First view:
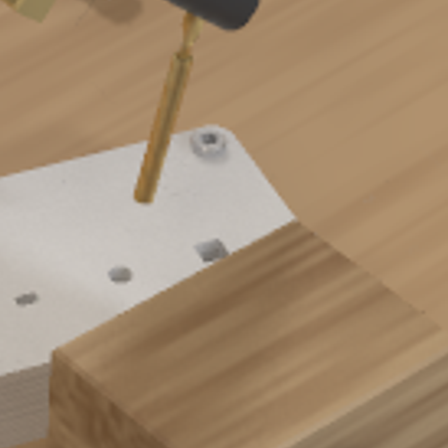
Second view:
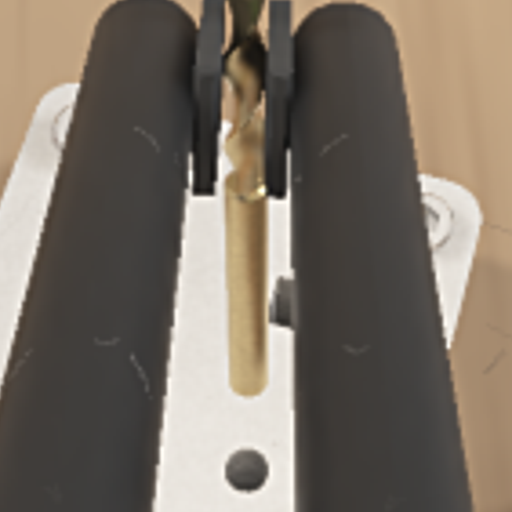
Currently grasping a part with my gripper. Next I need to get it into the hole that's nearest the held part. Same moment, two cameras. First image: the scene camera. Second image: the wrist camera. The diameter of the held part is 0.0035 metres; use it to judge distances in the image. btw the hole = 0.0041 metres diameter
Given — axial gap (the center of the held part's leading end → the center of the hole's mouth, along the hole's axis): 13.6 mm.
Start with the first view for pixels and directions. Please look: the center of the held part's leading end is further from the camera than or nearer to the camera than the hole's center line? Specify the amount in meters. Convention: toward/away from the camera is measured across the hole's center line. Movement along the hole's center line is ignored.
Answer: Further, 0.0026 m

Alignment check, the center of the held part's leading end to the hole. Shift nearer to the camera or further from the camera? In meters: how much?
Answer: Nearer, 0.0026 m
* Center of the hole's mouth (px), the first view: (120, 274)

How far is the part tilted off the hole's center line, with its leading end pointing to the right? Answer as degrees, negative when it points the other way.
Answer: -11
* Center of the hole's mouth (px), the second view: (246, 470)
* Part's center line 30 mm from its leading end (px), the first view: (188, 37)
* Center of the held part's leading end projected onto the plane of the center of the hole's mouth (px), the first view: (139, 265)

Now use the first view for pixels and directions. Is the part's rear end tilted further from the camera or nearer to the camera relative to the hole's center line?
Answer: Further

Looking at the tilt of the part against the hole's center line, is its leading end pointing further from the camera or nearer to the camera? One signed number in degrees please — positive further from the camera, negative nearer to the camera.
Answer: -12
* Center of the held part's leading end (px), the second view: (248, 382)
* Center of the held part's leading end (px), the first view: (142, 200)
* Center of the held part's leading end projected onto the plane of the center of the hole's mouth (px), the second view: (247, 427)
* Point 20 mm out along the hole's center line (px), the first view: (125, 179)
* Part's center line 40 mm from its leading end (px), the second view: (243, 62)
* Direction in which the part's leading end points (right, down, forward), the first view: [-0.24, 0.88, 0.40]
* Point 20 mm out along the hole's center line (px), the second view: (248, 405)

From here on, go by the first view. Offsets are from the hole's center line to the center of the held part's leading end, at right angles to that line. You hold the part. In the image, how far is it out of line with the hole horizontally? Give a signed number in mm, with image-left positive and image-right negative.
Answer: -3.0 mm

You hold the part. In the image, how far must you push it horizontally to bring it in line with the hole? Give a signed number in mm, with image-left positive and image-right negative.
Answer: +3.0 mm
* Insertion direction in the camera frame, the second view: [-0.04, 0.48, 0.88]

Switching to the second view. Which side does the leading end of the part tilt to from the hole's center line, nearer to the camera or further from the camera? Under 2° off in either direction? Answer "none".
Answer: Nearer

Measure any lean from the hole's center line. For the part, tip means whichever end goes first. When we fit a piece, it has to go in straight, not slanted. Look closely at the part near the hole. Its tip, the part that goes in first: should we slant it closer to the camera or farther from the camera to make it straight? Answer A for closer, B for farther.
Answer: B
